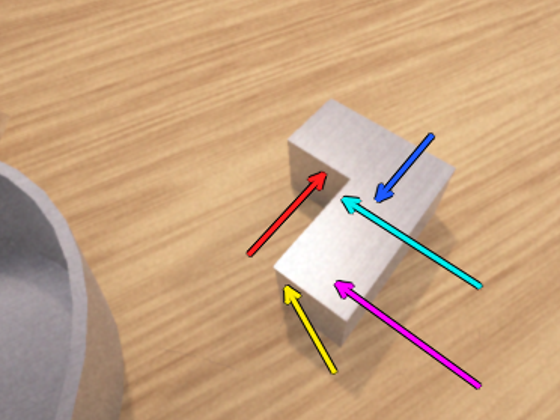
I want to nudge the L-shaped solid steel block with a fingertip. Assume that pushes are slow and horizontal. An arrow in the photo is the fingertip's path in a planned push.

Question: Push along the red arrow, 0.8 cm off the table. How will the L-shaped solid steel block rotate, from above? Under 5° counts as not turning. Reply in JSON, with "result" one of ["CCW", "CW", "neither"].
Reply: {"result": "CW"}
